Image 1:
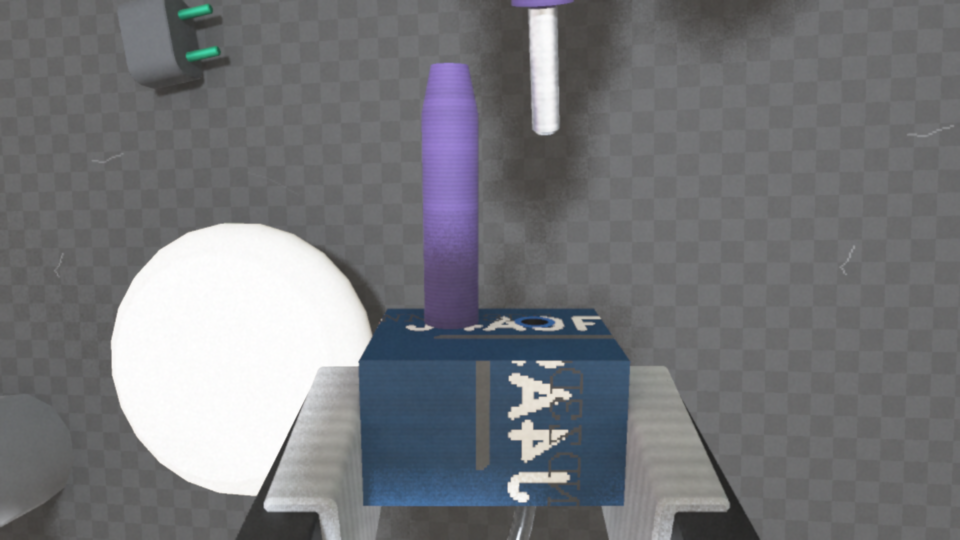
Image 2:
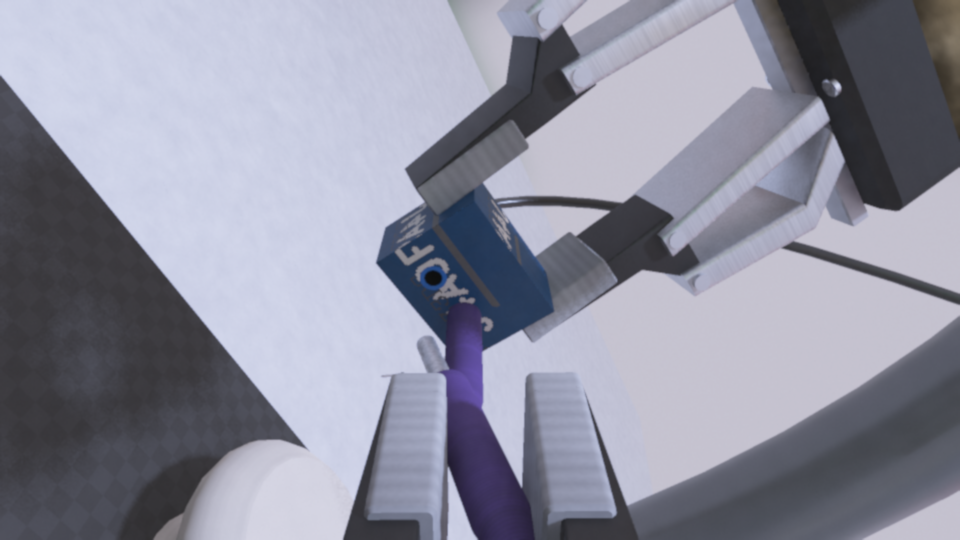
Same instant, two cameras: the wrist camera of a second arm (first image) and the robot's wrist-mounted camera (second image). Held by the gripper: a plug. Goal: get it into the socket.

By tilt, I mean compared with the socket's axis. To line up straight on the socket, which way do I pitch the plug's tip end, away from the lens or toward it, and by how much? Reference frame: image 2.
Toward the lens, 7°
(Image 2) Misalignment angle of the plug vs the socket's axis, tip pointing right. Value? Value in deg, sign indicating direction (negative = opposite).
-14
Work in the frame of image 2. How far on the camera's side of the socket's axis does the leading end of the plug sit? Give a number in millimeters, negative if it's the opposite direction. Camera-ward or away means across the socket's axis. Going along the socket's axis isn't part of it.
1.4
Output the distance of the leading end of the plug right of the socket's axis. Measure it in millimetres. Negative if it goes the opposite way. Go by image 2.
-0.2
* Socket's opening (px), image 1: (534, 322)
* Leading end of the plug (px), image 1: (546, 132)
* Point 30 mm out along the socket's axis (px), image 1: (537, 128)
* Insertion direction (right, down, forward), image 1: [0.00, 0.98, 0.18]
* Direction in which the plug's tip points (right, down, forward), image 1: [0.07, 0.89, 0.44]
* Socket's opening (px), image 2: (433, 278)
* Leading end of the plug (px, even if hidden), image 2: (425, 342)
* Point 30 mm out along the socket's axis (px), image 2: (425, 350)
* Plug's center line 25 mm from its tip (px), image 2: (455, 412)
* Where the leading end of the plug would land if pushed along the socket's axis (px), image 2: (433, 272)
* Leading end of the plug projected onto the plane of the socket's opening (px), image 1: (542, 323)
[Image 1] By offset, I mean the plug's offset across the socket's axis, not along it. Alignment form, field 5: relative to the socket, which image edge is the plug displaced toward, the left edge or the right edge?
Right edge
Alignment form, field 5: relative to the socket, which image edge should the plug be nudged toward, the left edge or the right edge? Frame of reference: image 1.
Left edge
